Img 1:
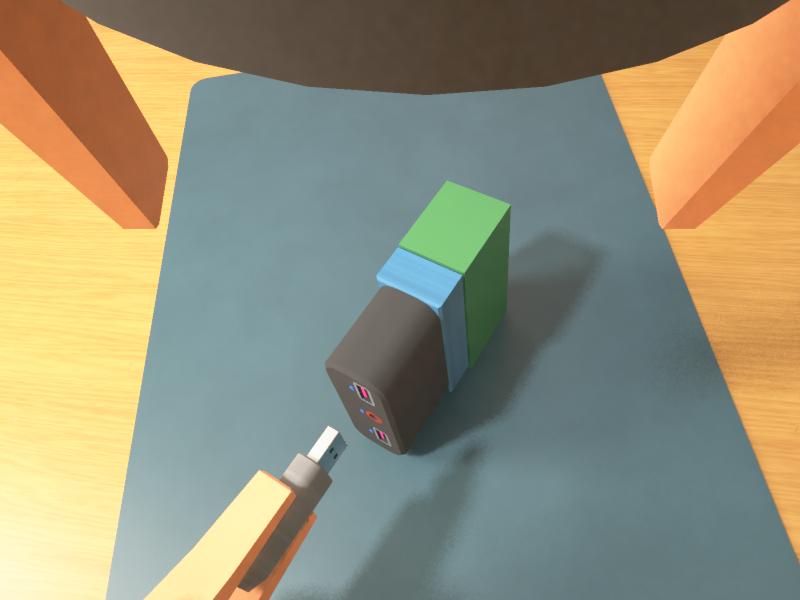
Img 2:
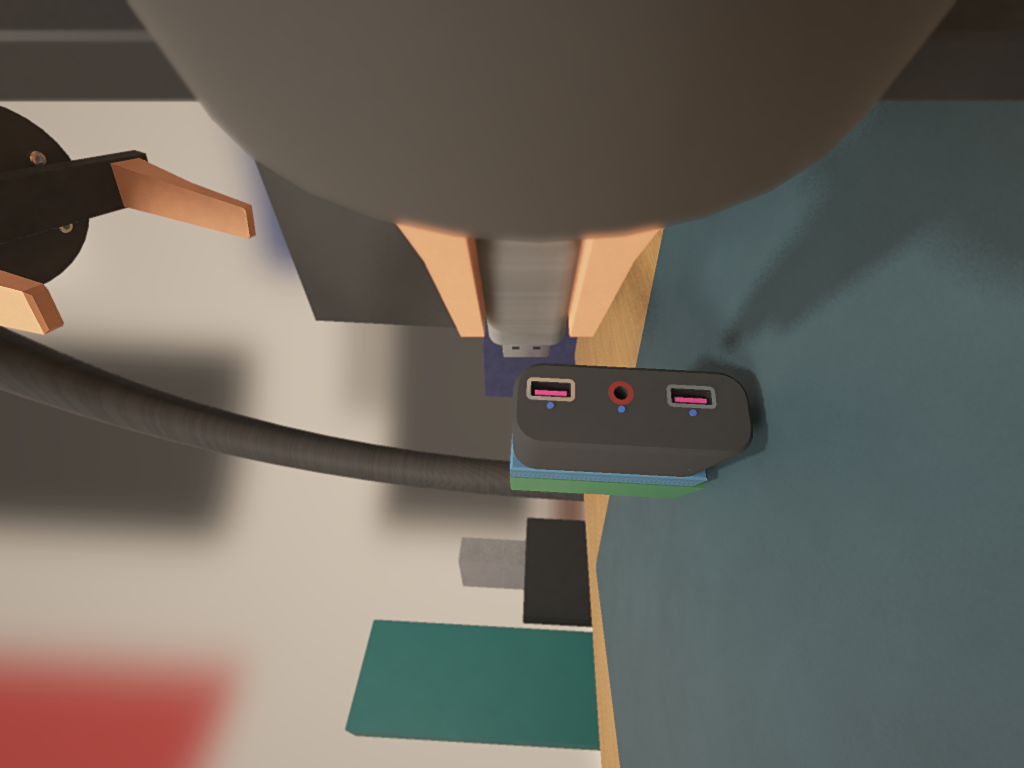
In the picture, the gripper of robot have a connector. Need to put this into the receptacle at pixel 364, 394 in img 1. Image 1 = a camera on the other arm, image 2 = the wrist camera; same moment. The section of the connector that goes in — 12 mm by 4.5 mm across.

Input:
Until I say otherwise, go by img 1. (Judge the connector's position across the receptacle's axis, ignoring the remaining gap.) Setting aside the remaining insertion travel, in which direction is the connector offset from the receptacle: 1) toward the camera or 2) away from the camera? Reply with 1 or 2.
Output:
1
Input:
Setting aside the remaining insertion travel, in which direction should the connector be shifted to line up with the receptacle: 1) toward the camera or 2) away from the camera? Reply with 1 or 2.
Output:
2
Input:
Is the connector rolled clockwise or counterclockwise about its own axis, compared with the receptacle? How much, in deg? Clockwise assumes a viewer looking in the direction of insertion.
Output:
3 degrees counterclockwise
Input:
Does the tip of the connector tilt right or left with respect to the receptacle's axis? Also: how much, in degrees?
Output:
0 degrees
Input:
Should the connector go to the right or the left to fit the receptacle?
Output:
It should go to the left.
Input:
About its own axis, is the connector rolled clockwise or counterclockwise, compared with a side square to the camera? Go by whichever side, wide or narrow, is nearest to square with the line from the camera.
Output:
counterclockwise
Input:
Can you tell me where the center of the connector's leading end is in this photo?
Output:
(338, 435)
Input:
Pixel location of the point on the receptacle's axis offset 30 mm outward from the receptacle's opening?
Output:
(313, 467)
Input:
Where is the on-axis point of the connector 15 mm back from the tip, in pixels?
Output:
(310, 474)
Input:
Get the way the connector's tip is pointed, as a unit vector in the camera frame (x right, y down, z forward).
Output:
[0.54, -0.74, 0.41]
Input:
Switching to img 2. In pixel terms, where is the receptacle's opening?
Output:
(550, 389)
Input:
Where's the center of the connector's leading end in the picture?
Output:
(526, 349)
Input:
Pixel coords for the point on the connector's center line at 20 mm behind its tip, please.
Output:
(526, 310)
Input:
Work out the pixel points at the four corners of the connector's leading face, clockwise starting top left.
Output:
(503, 342), (548, 342), (548, 357), (503, 357)
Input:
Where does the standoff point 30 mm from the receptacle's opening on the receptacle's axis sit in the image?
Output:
(559, 345)
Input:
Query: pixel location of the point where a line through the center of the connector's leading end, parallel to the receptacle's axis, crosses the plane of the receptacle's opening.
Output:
(524, 375)
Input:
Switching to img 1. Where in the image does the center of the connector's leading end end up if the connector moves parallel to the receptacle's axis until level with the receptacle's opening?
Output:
(369, 390)
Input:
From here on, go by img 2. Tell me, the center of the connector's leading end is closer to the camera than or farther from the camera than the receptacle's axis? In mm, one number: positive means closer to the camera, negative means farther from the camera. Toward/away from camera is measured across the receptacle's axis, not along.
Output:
-3
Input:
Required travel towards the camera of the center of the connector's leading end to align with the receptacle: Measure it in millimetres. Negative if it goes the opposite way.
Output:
3
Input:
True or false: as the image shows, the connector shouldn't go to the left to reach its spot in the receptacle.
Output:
True
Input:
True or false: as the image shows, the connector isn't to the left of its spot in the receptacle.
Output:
False
